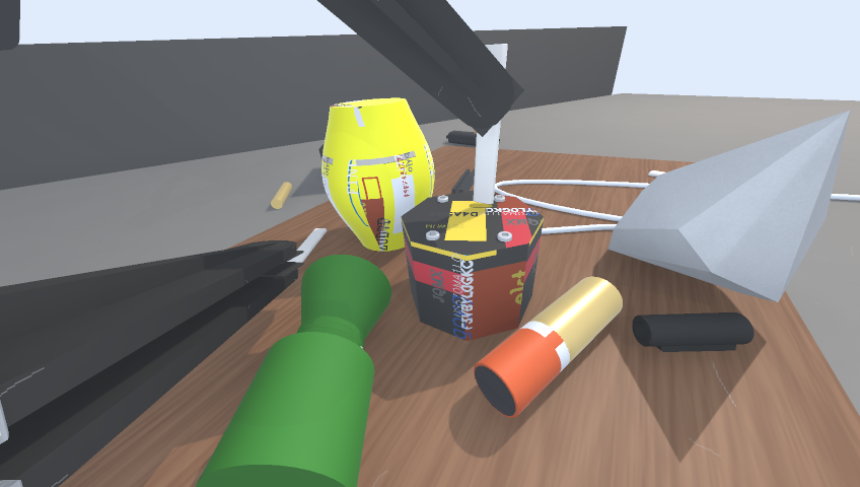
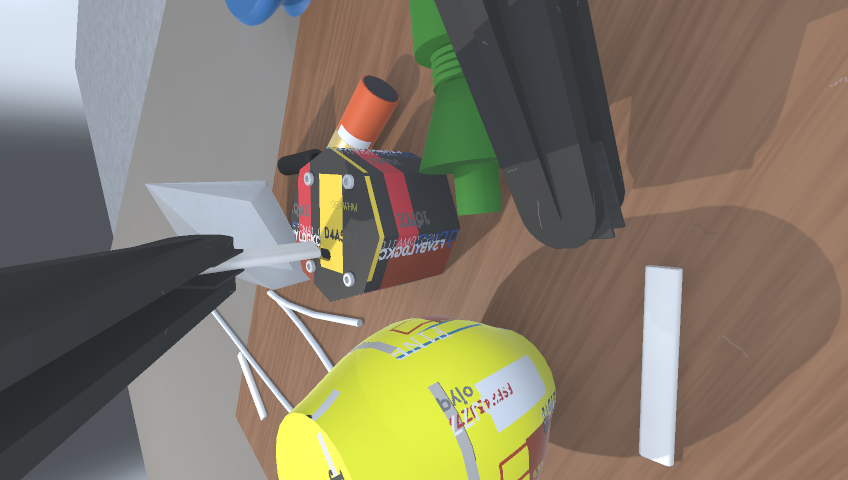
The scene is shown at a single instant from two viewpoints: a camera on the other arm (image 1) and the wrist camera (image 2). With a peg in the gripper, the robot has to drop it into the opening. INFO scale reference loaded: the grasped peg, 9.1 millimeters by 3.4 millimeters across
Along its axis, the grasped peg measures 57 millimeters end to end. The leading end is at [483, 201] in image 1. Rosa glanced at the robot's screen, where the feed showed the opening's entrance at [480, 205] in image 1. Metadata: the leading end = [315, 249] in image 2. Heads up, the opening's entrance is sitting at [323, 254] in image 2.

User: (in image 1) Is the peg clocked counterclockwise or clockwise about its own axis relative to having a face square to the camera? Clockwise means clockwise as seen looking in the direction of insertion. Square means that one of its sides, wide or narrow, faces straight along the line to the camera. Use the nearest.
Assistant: Clockwise
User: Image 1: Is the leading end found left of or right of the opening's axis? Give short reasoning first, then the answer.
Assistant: Leading end at [483, 201], opening at [480, 205]
Gap along the axis ≈ 2.7 mm
Pushed straight in, it lands at [482, 207]
Its miss has a component of 2.3 px right
Scale that way ≈ 2.28 px/mm
Offset = 2.3 / 2.28 = 1.0 mm
=> Right
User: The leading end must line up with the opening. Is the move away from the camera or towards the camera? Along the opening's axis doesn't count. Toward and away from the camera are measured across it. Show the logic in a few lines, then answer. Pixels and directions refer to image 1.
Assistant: Image 1: leading end at [483, 201], opening at [480, 205]
Image 2: leading end at [315, 249], opening at [323, 254]
Let g be the gap along the axis, d the offset away from image 1's camera, and s the offset to the right in image 1
s ≈ 1.0 mm
In image 1 it looks 1.6 mm out along the axis: 0.91 g + 0.41 d = 1.6
In image 2 it looks -2.3 mm across the axis (down is positive): 0.97 d - 0.26 s = -2.3
Solving: g = 2.7 mm, d = -2.1 mm
=> Away
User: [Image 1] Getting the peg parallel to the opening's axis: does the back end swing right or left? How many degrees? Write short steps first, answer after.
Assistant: Leading end at [483, 201]
50 mm back along its center line: [492, 68]
If it were straight, that would be at [486, 68]
The difference has a component of 5.9 px right
At about 2.94 px/mm, that's 5.9 / 2.94 = 2.0 mm
Its back end leans asin(2.0 / 50) = 2° that way, so its leading end points left
=> 2° left
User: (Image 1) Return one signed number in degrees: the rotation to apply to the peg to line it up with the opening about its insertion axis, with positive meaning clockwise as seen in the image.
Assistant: -22
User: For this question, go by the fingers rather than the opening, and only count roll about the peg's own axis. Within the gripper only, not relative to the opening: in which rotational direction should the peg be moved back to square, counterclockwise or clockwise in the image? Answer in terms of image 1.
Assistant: Counterclockwise
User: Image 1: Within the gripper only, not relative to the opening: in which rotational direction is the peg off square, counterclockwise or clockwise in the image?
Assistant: Clockwise
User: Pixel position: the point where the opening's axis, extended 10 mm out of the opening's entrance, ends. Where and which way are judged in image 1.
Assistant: [481, 184]
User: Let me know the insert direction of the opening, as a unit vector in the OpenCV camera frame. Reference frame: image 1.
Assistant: [0.07, 0.85, 0.52]
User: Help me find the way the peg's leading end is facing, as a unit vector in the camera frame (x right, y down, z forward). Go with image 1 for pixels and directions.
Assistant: [0.03, 0.85, 0.52]
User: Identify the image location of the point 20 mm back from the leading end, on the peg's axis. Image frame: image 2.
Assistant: [264, 255]
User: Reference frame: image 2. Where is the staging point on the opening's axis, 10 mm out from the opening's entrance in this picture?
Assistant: [299, 257]
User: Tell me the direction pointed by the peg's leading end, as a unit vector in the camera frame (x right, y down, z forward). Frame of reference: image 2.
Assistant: [0.73, -0.10, 0.68]
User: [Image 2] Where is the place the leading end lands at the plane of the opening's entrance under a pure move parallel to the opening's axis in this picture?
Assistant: [321, 248]
